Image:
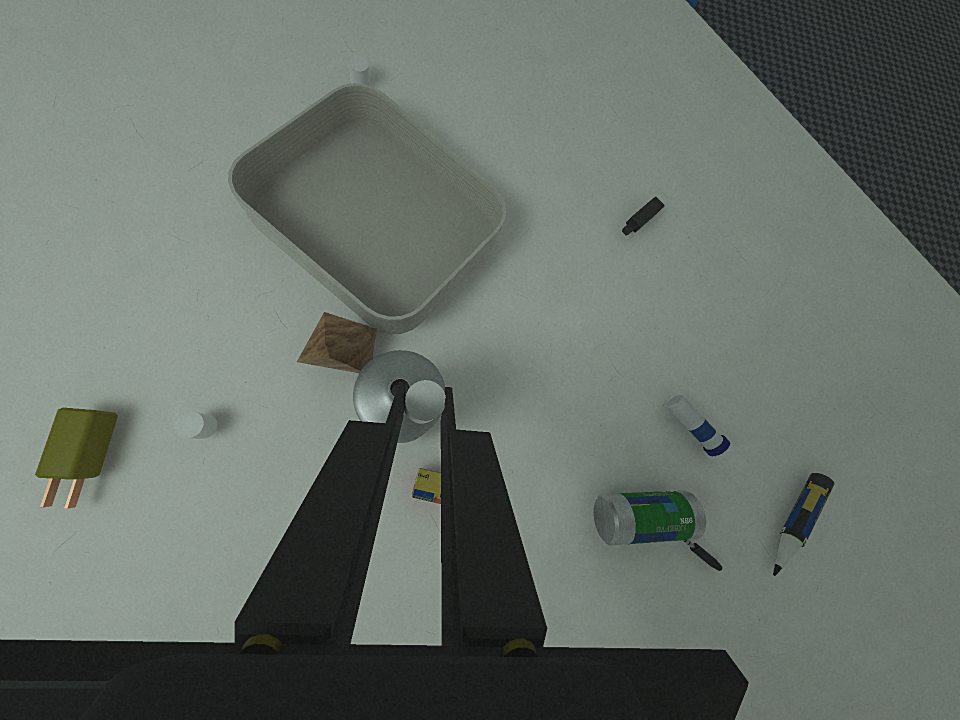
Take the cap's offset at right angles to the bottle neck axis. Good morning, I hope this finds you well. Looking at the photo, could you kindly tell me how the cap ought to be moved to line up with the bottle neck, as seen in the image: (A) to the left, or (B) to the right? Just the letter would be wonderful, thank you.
A
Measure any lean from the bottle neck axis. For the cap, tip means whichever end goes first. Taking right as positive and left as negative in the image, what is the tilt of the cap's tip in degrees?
-2°
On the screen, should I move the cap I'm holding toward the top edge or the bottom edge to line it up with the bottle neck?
top
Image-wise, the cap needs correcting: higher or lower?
Higher
